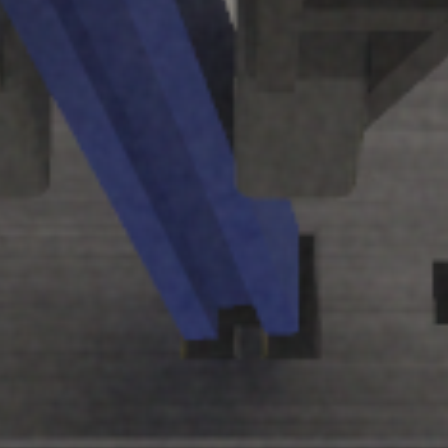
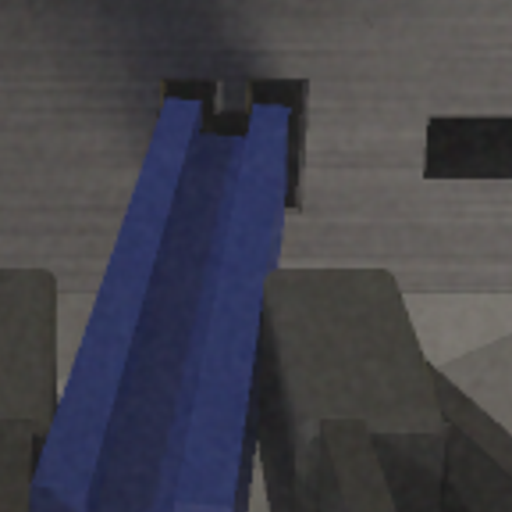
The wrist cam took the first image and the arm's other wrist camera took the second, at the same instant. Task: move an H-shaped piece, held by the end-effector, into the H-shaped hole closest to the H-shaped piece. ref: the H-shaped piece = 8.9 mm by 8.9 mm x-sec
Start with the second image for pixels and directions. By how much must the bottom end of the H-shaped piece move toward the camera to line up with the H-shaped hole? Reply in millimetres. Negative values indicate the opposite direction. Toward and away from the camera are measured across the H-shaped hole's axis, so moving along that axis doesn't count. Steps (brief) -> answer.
The second image: tip at x=225, y=160, H-shaped hole at x=232, y=147
The first image: tip at x=241, y=282, H-shaped hole at x=250, y=292
Let g be the gap along the axis, d the offset away from the second image's camera, and s the offset to the right in the second image
s ≈ -0.7 mm
In the second image it looks 0.8 mm out along the axis: 0.44 g + 0.9 d + 0.01 s = 0.8
In the first image it looks 0.7 mm out along the axis: 0.35 g - 0.91 d + 0.24 s = 0.7
Solving: g = 2.1 mm, d = -0.1 mm
So: -0.1
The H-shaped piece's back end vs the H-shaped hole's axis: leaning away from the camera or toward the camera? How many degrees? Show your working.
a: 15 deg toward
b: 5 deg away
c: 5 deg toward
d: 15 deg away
Tip at x=225, y=160
30 mm back along its center line: x=177, y=373
If it were straight, that would be at x=275, y=403
The difference has a component of 43.2 px toward the camera
At about 15.84 px/mm, that's 43.2 / 15.84 = 2.7 mm
Its back end leans asin(2.7 / 30) = 5° that way, so its tip points away from the camera
So: c
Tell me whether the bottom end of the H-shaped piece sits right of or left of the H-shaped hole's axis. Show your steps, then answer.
Tip at x=225, y=160, H-shaped hole at x=232, y=147
Gap along the axis ≈ 2.1 mm
Pushed straight in, it lands at x=222, y=147
Its miss has a component of 9.3 px left
Scale that way ≈ 13.59 px/mm
Offset = 9.3 / 13.59 = 0.7 mm
So: Left
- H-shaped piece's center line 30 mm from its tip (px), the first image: x=157, y=83
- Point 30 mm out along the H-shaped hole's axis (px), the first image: x=256, y=119
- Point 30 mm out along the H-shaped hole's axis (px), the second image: x=283, y=381
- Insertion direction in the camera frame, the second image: [0.00, -0.32, 0.95]
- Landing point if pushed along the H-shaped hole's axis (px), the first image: x=241, y=292
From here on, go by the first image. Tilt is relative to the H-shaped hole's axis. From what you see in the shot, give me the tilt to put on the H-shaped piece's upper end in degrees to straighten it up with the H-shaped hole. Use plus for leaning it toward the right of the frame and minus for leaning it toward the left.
10°
